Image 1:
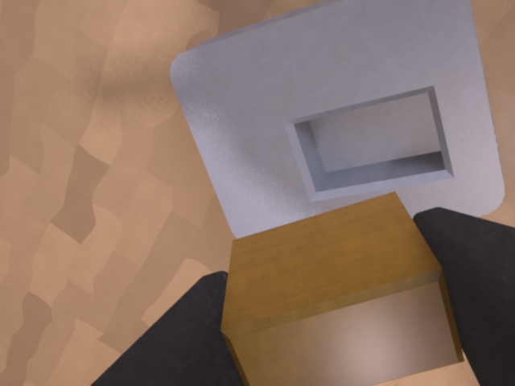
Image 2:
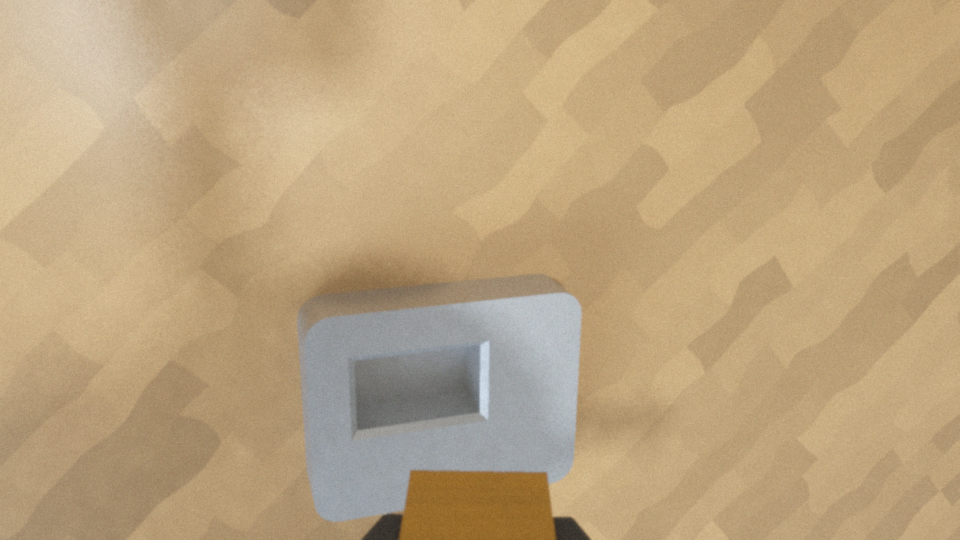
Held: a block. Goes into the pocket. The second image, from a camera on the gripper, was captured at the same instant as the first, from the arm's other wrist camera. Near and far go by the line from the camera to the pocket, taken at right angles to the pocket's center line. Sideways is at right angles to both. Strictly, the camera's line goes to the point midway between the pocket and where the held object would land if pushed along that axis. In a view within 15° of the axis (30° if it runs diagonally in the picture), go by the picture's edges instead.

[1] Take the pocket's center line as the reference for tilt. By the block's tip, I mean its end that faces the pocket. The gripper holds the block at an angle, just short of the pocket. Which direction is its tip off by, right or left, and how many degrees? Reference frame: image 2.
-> Right, 17 degrees
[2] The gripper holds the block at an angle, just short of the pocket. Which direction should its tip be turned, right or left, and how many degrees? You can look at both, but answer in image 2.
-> Left, 17 degrees
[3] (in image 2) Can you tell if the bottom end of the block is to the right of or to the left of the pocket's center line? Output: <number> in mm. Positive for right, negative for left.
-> -1
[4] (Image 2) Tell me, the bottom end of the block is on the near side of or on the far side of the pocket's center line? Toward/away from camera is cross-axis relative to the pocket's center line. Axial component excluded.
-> far side
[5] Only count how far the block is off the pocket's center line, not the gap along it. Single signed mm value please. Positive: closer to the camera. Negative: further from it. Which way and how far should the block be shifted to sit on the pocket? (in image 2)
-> 1
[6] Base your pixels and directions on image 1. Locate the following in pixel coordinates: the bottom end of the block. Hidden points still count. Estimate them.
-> (323,250)
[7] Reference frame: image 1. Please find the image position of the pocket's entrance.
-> (366,148)
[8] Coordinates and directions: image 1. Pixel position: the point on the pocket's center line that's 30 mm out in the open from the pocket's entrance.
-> (339,221)
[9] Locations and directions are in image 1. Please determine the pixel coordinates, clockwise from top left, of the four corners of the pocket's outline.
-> (291,126), (427,94), (445,172), (314,195)
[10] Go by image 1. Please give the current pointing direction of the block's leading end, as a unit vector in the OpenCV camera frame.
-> [0.01, -0.37, 0.93]
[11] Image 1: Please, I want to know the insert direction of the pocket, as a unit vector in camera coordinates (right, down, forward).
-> [0.31, -0.45, 0.84]
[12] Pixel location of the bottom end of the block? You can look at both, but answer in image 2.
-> (478,498)
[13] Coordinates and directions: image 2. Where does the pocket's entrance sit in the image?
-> (421,390)
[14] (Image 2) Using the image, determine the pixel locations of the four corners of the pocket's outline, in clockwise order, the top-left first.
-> (355,363), (482,347), (481,415), (358,433)
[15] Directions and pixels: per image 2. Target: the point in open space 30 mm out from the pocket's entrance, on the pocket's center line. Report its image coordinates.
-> (461,461)
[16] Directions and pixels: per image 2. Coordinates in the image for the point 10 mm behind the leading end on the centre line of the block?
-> (477,534)
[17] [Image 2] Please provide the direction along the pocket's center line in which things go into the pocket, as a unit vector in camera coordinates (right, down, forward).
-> [-0.31, -0.30, 0.90]
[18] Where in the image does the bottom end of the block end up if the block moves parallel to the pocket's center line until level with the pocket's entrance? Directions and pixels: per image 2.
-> (420,395)
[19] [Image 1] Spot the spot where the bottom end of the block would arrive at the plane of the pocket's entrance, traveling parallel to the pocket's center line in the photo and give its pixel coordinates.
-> (365,143)
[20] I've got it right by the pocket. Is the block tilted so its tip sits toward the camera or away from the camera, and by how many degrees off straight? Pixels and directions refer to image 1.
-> Tip away from the camera, 11°
